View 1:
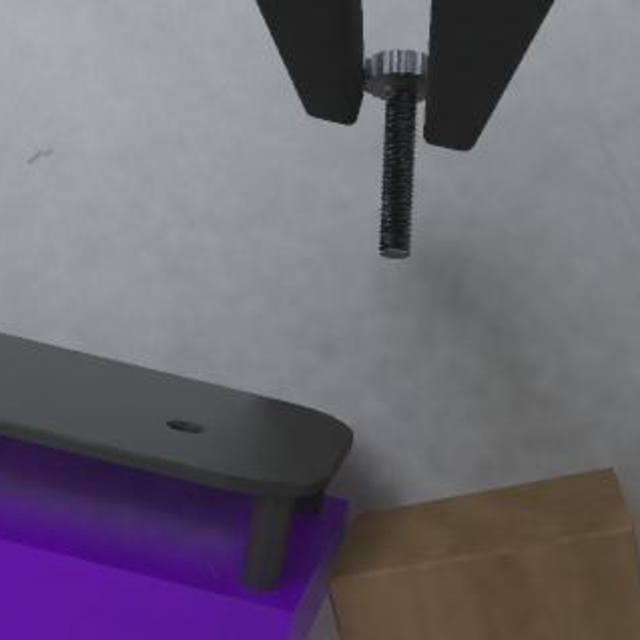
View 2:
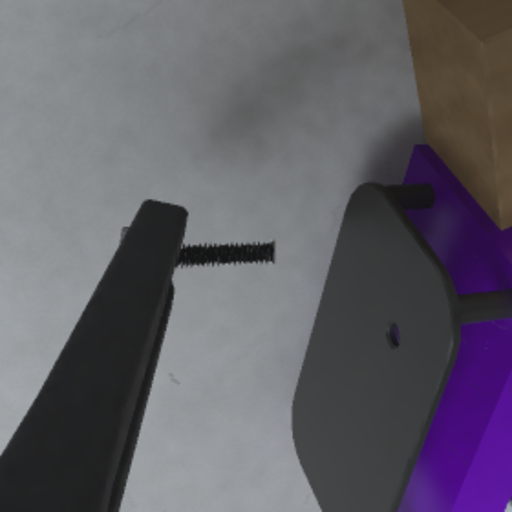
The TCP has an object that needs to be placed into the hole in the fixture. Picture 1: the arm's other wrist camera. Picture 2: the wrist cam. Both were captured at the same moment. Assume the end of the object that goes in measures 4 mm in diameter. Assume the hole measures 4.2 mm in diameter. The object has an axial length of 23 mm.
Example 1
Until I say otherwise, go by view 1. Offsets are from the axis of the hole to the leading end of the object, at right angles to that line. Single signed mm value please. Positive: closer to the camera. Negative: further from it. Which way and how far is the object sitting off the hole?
3
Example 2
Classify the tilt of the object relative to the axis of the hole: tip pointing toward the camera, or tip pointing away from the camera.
toward
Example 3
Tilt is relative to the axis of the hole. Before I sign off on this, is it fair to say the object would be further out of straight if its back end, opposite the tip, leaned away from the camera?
Yes
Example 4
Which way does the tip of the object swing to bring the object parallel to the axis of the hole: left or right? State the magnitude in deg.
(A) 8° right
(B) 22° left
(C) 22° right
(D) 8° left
D
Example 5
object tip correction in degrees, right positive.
-8
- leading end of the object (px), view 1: [394, 255]
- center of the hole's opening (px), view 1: [186, 426]
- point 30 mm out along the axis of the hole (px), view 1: [226, 192]
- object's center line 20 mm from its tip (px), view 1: [401, 92]
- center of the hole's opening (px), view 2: [392, 335]
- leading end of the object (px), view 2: [275, 252]
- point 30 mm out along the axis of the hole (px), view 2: [235, 355]
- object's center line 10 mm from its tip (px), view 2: [210, 254]
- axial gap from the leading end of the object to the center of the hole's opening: 27 mm
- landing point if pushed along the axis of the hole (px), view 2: [423, 239]
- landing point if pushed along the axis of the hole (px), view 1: [348, 465]
